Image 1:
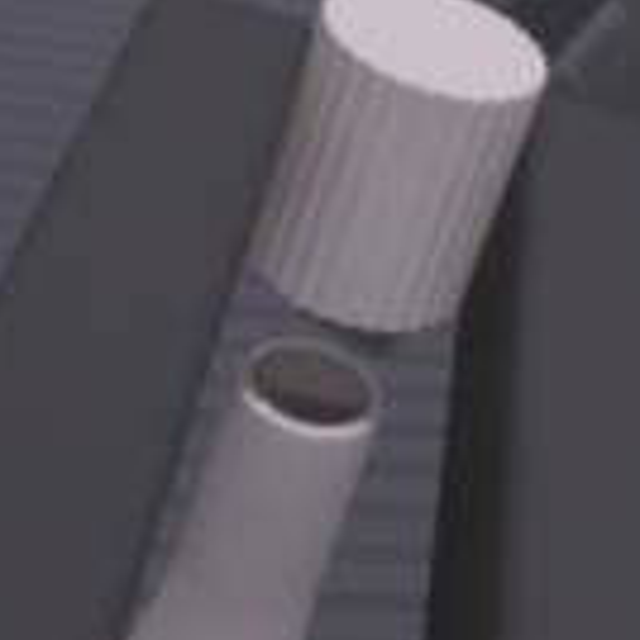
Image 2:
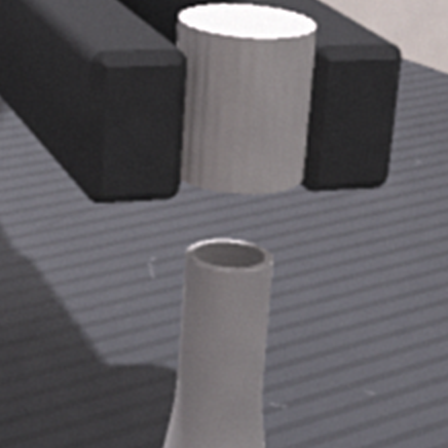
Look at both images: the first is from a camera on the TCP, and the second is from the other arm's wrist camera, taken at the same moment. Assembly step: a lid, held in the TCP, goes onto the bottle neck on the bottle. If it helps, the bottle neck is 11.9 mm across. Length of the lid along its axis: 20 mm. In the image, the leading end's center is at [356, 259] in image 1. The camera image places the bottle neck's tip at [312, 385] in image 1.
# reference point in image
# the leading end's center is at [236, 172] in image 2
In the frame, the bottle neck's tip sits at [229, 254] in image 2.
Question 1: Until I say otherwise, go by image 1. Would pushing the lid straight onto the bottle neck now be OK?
Yes. It's lined up and straight, so slide it straight on.
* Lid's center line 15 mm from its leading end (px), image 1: [415, 94]
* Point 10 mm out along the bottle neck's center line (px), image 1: [349, 279]
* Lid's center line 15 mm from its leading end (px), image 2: [244, 59]
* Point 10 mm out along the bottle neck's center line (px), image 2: [234, 183]
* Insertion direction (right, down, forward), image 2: [-0.07, 0.89, 0.45]
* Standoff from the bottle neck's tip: 11.6 mm
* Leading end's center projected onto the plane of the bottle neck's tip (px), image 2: [230, 255]
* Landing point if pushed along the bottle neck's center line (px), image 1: [313, 382]
